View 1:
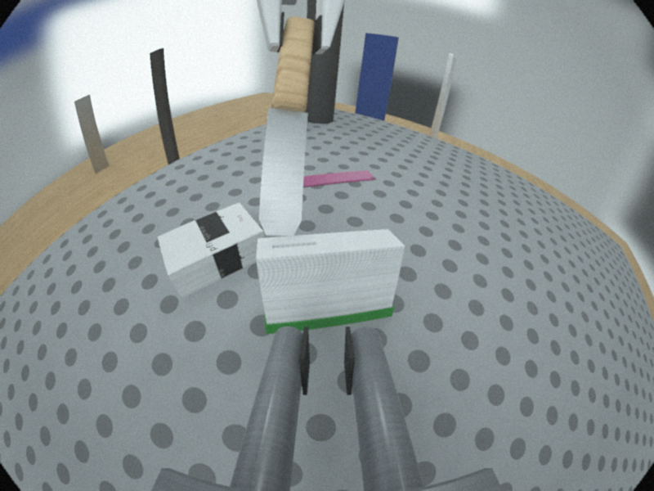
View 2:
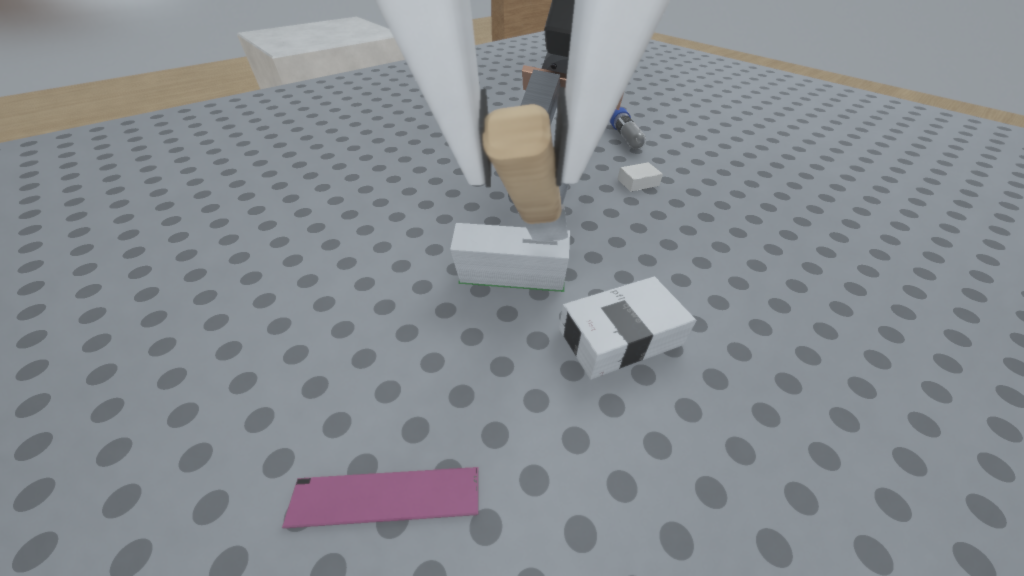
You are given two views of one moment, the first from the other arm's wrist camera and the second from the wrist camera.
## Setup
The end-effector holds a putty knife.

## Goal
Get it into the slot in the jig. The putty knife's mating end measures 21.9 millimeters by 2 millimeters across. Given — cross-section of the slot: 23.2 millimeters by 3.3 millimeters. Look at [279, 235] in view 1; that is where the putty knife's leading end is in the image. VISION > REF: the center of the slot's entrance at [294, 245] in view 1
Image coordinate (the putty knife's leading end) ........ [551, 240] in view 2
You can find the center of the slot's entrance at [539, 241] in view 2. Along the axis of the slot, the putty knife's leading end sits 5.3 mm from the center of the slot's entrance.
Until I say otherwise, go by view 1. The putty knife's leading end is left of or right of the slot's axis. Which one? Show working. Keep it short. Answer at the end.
Tip at [279, 235], slot at [294, 245]
Gap along the axis ≈ 5.3 mm
Pushed straight in, it lands at [280, 244]
Its miss has a component of 13.9 px left
Scale that way ≈ 1.91 px/mm
Offset = 13.9 / 1.91 = 7.3 mm
Answer: left
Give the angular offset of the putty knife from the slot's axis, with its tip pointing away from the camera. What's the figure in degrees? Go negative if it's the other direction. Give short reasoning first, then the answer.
If it were straight, the putty knife would be seen about 65° from end-on
It's seen about 88° from end-on
Its tail end leans 88 - 65 = 23° away from the camera, so its tip points toward the camera
Answer: -23
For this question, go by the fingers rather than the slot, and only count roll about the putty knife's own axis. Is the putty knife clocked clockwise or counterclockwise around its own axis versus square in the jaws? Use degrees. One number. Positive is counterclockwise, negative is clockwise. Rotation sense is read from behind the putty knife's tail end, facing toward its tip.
2
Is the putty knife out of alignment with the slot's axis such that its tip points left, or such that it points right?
left
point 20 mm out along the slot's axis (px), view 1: [292, 208]
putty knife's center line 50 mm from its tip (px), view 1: [285, 141]
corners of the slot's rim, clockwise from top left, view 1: [272, 245], [315, 241], [316, 244], [272, 248]
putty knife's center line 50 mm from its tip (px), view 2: [544, 219]
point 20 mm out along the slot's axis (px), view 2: [541, 223]
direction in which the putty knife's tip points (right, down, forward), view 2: [0.16, 0.08, 0.98]
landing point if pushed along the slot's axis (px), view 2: [550, 244]
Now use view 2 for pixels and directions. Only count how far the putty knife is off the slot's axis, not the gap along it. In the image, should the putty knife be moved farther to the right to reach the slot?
No
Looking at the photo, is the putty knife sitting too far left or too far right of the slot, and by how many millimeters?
Too far right, 7.2 mm
